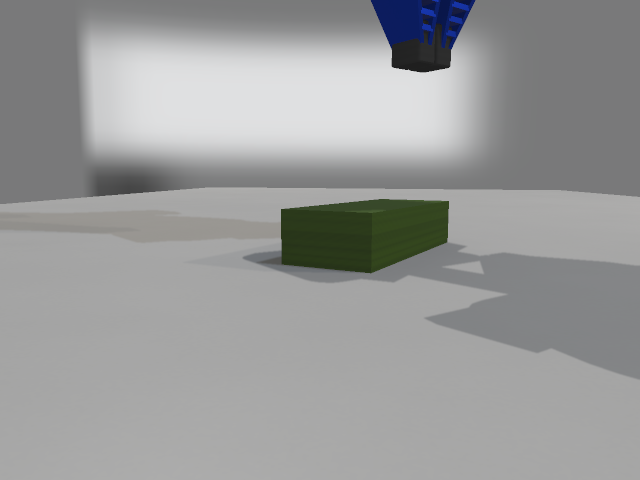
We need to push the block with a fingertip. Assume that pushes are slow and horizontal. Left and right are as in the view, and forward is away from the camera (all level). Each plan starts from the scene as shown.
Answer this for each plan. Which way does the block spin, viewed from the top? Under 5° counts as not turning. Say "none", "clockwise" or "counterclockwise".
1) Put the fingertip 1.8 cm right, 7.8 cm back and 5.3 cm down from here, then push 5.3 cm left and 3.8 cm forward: clockwise
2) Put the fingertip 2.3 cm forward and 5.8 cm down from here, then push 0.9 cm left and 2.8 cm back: none
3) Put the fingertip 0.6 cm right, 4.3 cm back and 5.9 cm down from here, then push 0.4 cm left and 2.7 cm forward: counterclockwise
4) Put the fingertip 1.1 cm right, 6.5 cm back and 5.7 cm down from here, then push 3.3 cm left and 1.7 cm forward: clockwise
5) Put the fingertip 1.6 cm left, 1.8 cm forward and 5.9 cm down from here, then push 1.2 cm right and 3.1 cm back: clockwise
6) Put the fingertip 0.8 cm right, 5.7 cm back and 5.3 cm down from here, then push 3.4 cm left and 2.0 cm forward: clockwise
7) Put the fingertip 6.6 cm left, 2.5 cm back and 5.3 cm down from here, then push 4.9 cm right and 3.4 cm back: counterclockwise
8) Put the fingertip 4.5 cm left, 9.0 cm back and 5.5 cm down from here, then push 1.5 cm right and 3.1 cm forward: none
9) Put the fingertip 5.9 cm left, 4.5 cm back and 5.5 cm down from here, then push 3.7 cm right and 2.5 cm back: counterclockwise
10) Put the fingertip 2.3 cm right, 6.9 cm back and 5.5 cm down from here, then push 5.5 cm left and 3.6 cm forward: clockwise
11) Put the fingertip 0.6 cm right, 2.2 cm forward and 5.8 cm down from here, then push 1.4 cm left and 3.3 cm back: none
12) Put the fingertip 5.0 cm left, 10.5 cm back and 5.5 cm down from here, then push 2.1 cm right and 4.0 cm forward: none
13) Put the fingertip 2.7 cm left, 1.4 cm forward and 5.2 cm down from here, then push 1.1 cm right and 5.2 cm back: clockwise
